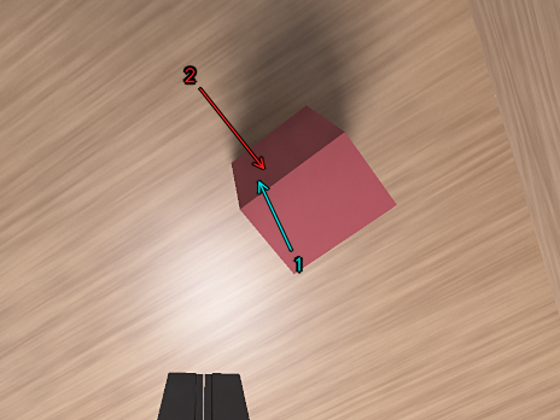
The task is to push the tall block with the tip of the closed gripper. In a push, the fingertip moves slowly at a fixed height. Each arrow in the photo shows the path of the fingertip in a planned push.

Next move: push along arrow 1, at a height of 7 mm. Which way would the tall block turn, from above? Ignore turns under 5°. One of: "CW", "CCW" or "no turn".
CW
